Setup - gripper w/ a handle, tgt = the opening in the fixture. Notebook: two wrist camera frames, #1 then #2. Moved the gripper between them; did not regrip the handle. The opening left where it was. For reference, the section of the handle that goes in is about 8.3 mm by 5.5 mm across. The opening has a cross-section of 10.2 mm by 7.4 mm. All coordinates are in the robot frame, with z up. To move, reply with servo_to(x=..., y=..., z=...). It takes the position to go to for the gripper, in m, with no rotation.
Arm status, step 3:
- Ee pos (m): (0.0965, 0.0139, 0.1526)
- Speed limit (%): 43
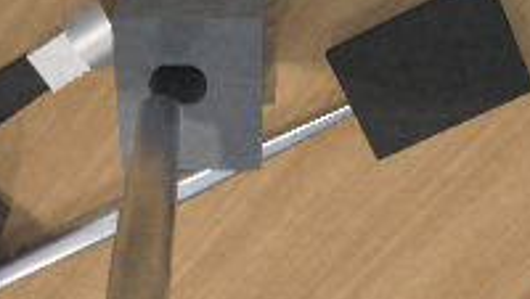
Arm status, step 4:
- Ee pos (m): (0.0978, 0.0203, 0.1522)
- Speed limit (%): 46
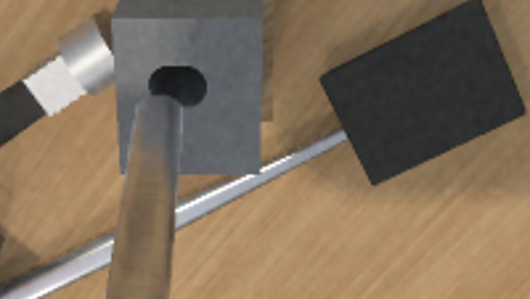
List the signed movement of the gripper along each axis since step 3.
(0.0013, 0.0064, -0.0004)

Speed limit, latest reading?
46%

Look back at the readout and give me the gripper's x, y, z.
(0.0978, 0.0203, 0.1522)
